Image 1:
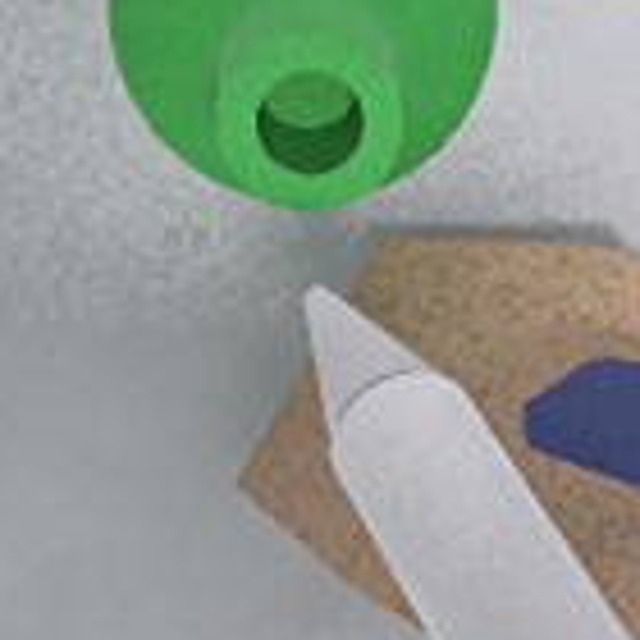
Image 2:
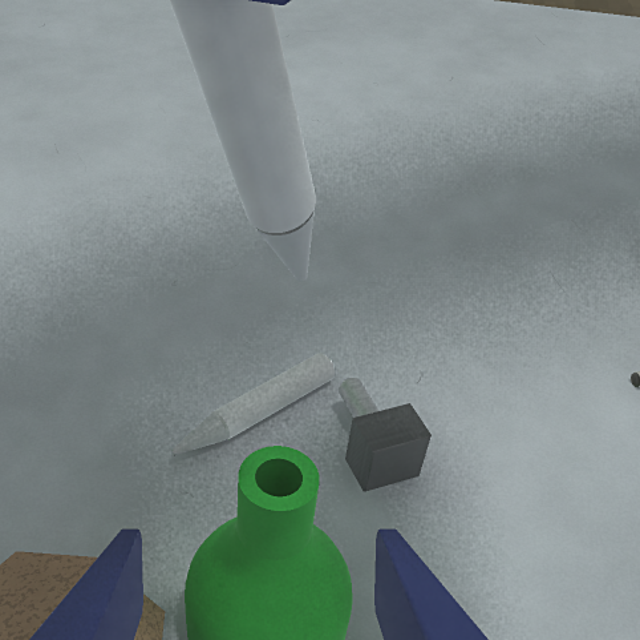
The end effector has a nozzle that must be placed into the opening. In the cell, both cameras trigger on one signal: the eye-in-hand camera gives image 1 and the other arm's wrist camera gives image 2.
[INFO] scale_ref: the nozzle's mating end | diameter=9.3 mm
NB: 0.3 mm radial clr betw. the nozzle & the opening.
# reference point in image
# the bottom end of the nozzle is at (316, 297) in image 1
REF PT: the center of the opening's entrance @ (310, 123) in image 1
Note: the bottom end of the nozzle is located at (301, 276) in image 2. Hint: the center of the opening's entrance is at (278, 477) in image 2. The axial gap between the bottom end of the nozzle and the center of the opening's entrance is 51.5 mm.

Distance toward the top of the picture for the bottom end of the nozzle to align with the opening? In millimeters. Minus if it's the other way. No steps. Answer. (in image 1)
-1
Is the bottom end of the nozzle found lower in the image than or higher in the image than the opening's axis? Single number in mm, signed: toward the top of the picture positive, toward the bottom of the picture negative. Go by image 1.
+1
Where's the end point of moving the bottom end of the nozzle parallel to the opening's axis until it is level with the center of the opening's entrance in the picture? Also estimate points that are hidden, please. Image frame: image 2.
(282, 476)
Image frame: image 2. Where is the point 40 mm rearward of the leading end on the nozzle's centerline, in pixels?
(244, 79)
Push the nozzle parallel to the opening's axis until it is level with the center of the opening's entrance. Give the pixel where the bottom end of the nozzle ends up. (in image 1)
(307, 115)
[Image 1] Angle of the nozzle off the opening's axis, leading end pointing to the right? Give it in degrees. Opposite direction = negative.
-17
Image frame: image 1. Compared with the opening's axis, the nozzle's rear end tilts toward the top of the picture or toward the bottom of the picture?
down
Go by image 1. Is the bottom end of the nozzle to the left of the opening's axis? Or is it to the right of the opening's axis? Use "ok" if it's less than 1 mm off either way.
ok
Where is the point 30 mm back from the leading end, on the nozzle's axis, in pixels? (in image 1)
(469, 542)
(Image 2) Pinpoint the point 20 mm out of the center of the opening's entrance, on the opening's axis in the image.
(284, 411)
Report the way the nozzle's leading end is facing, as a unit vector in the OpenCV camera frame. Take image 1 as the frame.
[-0.41, -0.49, 0.76]
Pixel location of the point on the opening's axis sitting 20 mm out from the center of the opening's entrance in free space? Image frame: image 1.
(313, 185)
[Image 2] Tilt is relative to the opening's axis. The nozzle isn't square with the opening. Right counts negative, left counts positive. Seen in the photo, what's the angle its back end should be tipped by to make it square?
-12°
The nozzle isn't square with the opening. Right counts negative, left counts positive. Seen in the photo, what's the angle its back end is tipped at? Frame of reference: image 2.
12°
